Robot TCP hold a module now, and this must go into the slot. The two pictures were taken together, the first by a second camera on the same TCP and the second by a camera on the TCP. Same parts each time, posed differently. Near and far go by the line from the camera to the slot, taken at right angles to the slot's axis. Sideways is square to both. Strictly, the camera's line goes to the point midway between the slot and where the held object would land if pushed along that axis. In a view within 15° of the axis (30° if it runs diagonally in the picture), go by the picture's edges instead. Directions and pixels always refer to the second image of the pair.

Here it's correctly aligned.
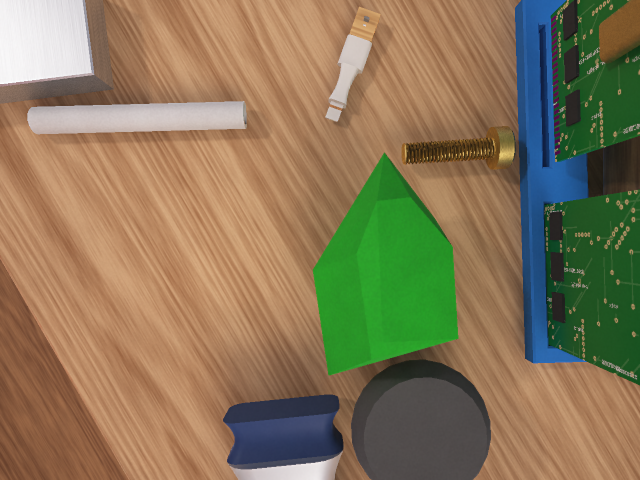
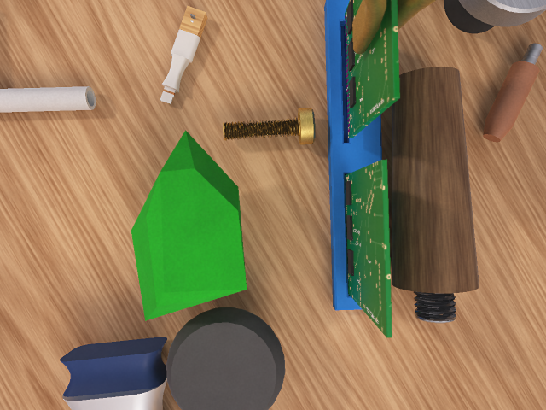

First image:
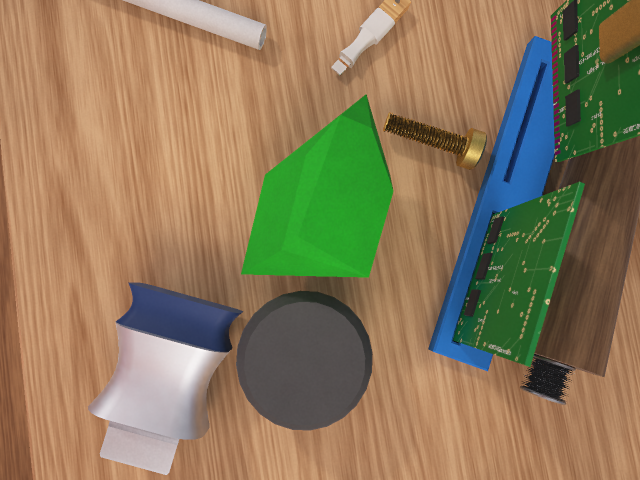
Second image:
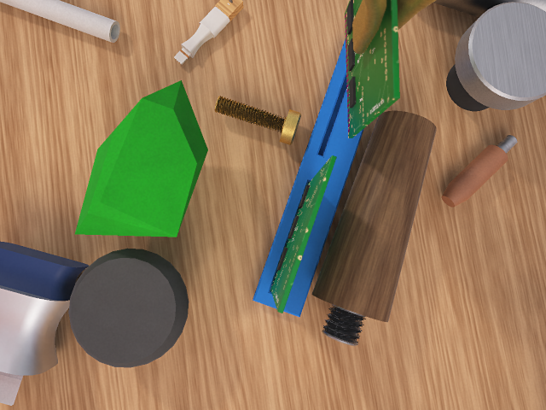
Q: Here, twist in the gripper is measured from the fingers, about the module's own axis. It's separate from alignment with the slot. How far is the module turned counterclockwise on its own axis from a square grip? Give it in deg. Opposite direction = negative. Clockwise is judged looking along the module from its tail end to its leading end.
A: 0
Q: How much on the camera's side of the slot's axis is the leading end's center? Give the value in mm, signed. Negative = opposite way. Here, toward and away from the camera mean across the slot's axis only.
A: -2.7
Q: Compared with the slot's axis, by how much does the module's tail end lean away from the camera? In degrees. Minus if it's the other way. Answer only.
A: -6

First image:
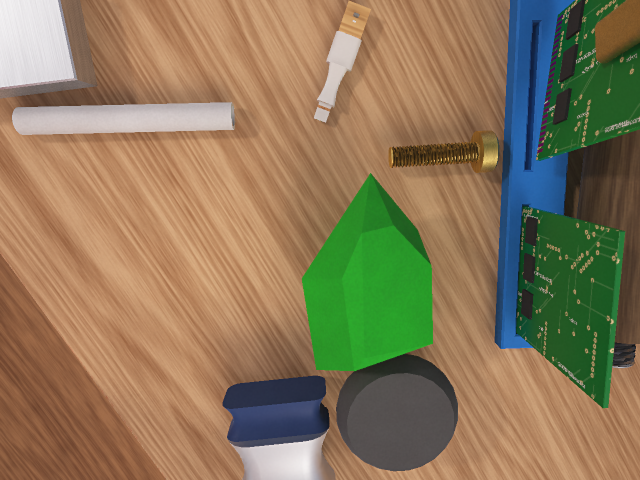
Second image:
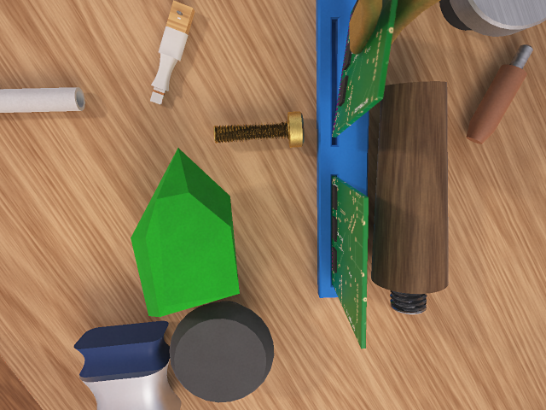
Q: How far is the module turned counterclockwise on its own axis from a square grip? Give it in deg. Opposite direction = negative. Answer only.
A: -10
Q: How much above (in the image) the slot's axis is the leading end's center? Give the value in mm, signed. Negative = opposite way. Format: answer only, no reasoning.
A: 2.6
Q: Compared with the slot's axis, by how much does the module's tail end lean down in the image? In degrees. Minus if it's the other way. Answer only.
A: -10
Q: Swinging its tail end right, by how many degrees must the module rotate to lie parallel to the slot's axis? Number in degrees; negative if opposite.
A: -1

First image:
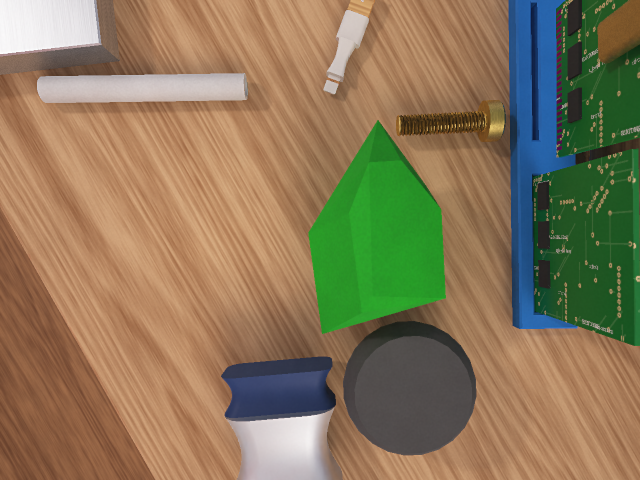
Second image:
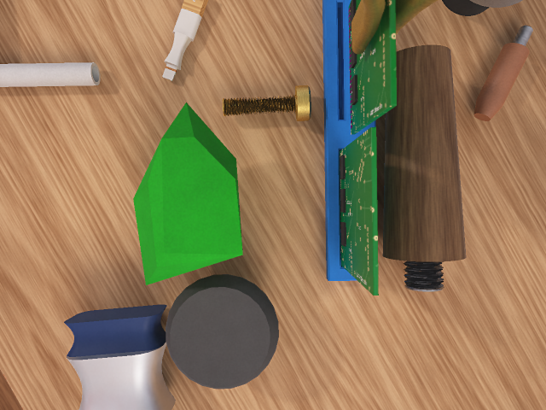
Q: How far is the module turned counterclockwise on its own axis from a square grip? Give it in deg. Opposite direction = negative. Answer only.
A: 0
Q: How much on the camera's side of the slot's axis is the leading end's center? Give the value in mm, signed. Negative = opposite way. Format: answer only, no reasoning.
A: 7.2
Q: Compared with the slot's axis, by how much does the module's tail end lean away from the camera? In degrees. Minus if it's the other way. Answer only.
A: -3

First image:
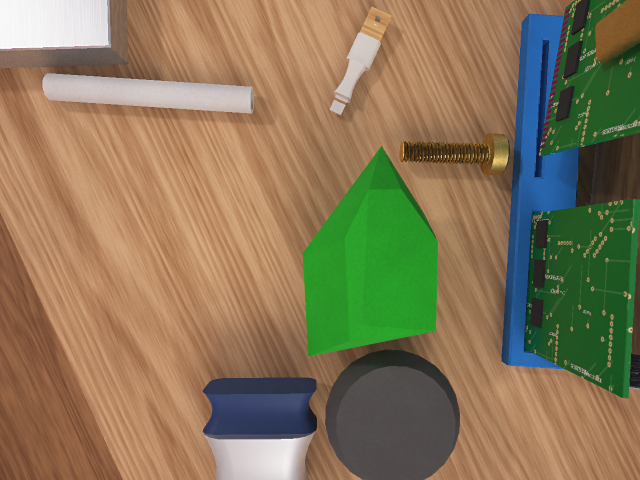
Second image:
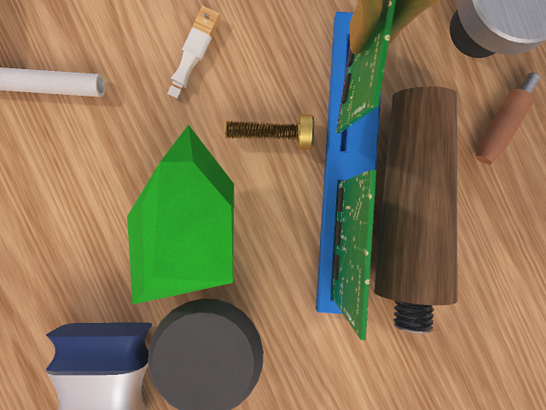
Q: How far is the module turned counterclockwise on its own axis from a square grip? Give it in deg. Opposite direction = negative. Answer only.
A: -10
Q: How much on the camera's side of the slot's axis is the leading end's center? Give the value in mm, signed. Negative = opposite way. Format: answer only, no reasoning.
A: -3.2
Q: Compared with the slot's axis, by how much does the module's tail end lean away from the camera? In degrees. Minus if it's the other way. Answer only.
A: -4

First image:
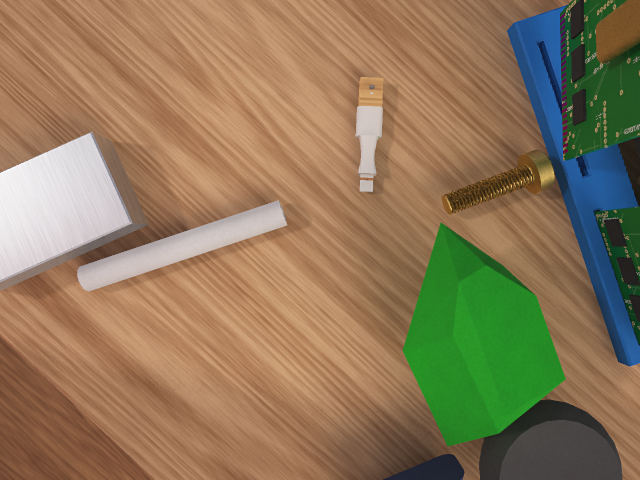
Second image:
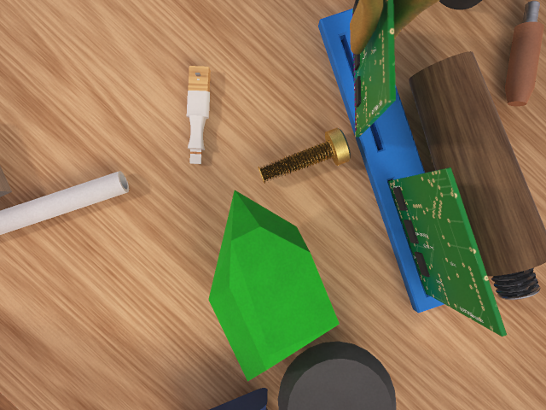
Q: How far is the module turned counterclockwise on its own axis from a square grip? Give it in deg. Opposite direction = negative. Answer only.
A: 0
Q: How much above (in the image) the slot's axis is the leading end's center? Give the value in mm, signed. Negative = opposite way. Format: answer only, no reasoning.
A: 5.0
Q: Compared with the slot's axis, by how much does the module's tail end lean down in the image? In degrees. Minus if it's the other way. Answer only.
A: 1
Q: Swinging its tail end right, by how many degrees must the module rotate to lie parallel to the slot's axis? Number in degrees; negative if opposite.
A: 4
